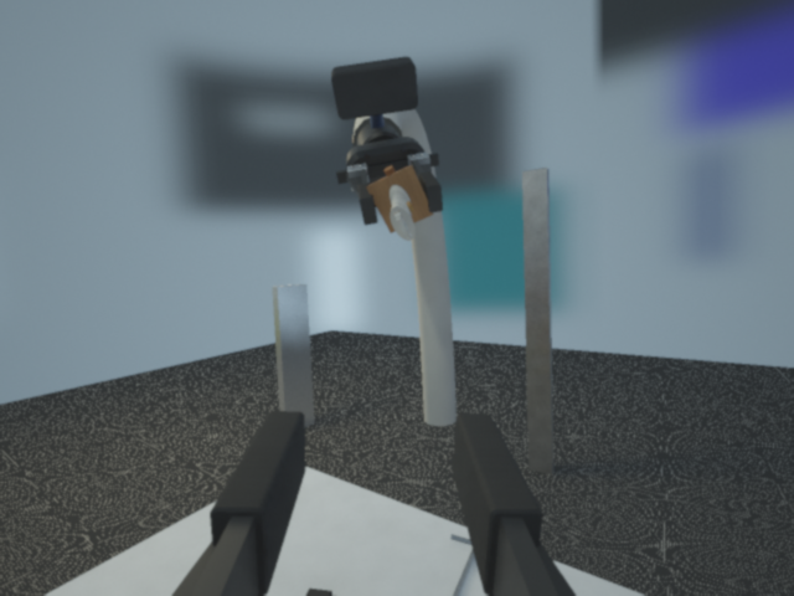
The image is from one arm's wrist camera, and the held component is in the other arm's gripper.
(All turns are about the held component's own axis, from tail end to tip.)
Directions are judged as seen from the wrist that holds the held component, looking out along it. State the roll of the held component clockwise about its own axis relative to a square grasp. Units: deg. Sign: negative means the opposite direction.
+17

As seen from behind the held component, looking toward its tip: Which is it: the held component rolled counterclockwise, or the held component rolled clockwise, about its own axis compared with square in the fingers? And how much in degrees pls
17° clockwise

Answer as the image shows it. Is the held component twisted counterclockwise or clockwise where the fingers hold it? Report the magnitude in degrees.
17° counterclockwise

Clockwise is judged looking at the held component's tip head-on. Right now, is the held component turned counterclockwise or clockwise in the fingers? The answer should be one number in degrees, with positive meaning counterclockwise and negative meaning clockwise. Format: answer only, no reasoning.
+17
